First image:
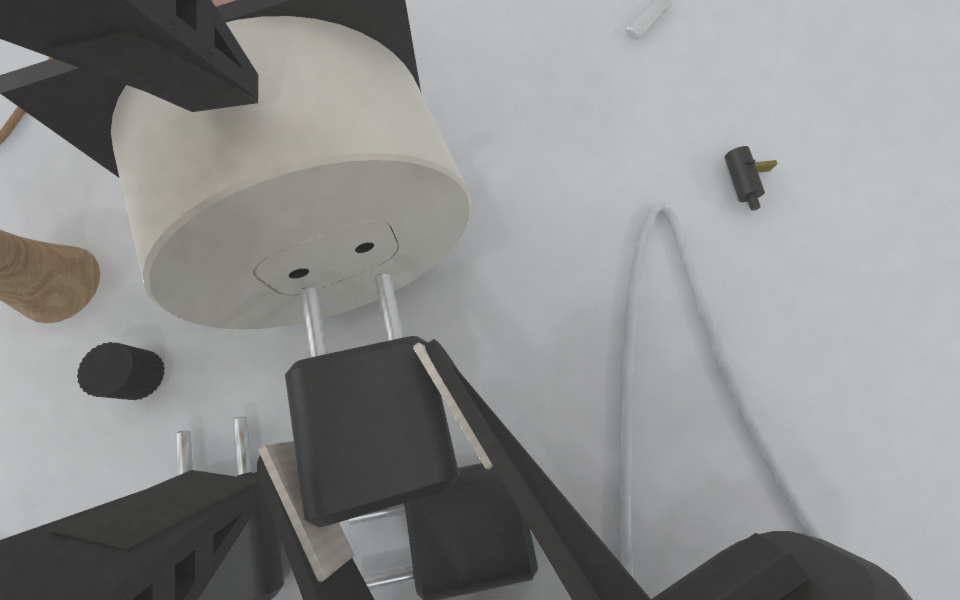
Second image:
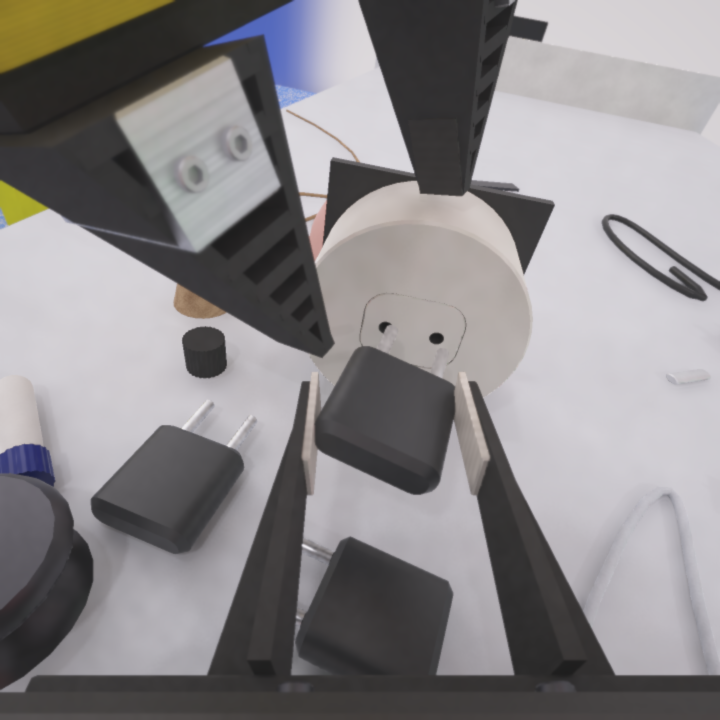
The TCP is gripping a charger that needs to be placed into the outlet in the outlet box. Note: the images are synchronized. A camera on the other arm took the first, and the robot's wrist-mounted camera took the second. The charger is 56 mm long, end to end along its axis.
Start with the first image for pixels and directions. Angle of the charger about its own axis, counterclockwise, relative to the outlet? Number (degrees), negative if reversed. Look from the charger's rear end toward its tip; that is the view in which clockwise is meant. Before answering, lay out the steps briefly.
Across its tip, its midline runs from (300, 290) to (390, 274)
Matched to the outlet, that would run from (302, 292) to (389, 271)
So it's rolled about 9° clockwise
Answer: -9

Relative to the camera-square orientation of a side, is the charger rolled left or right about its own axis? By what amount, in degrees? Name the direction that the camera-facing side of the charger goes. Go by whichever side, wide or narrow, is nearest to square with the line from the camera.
left, 4°

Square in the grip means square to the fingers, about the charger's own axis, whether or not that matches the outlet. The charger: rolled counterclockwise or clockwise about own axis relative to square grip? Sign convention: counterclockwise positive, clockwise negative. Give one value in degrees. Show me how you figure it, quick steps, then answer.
Across its tip, its midline runs from (300, 290) to (390, 274)
Square in the fingers, that would run from (304, 294) to (387, 269)
So it's rolled about 17° clockwise
Answer: -17

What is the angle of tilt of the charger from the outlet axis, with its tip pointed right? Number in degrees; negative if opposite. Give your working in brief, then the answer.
Tip at (345, 282)
50 mm back along its center line: (382, 480)
If it were straight, that would be at (414, 469)
The difference has a component of 34.5 px left
At about 4.51 px/mm, that's 34.5 / 4.51 = 7.6 mm
Its rear end leans asin(7.6 / 50) = 9° that way, so its tip points right
Answer: 9

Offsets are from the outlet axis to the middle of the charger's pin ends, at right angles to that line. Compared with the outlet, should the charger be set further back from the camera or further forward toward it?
Further back

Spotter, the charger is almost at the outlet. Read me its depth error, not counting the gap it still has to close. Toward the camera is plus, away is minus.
+4.0 mm

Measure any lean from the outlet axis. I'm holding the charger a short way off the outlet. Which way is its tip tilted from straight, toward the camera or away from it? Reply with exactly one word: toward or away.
toward

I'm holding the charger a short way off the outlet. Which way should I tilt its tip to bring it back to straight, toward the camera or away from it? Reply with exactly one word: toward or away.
away

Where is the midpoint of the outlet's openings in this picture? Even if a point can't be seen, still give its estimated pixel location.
(332, 260)

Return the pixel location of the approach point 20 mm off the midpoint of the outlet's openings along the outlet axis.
(355, 325)

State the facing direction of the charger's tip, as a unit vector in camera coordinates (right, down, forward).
[-0.25, -0.93, 0.27]

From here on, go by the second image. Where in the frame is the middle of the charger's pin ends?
(417, 340)

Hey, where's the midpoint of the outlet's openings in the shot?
(411, 333)

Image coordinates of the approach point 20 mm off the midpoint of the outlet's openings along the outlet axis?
(407, 367)

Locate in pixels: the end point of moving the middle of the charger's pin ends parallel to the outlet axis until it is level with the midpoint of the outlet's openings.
(419, 326)

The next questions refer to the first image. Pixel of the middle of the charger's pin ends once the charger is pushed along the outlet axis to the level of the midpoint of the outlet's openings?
(335, 252)
